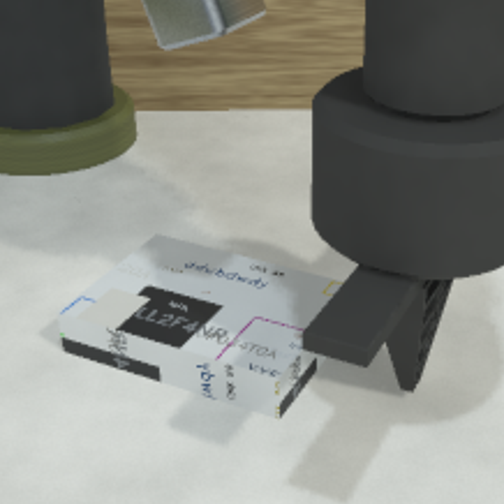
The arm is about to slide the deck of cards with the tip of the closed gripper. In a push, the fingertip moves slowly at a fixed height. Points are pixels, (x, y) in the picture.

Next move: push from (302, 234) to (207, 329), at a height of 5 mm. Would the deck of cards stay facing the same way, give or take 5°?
Yes.
